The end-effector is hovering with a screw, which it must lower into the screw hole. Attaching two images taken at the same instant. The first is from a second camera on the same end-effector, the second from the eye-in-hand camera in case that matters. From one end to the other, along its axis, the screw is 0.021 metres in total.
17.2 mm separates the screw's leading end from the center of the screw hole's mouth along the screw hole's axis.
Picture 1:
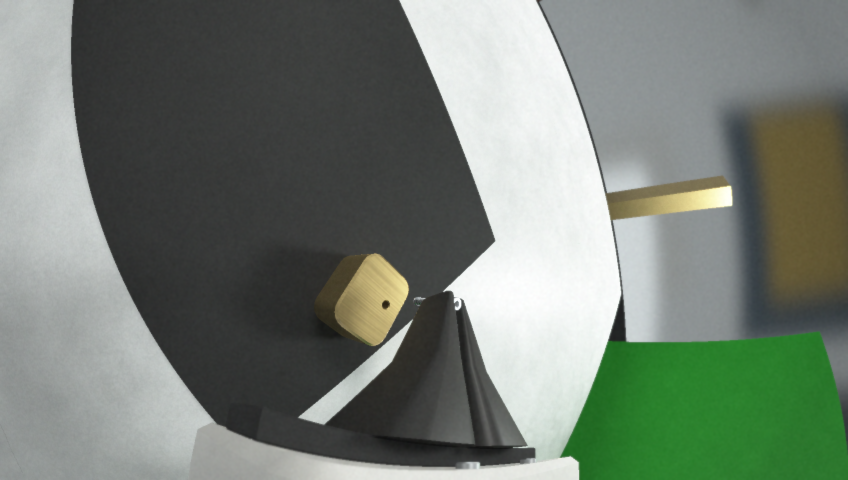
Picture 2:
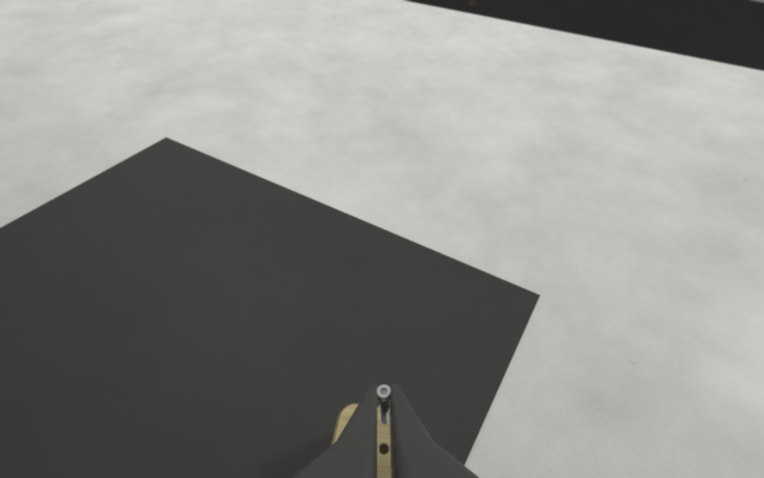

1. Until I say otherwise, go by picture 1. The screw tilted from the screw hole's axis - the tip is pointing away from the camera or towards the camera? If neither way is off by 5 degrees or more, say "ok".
ok

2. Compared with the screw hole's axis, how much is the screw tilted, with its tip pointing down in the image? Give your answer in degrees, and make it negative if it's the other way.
1

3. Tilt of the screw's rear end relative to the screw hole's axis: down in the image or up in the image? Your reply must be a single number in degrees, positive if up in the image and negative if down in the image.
1
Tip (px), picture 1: (416, 301)
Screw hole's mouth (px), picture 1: (385, 304)
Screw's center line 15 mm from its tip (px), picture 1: (444, 303)
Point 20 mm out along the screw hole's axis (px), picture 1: (418, 308)
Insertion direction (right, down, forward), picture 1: [-0.70, 0.10, 0.71]
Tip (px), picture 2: (384, 420)
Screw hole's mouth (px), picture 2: (383, 448)
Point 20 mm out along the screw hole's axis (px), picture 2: (384, 425)
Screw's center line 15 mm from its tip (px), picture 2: (384, 399)
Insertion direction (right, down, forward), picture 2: [-0.01, 0.72, 0.70]
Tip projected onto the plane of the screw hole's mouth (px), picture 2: (384, 439)
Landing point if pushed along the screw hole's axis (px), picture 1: (388, 298)
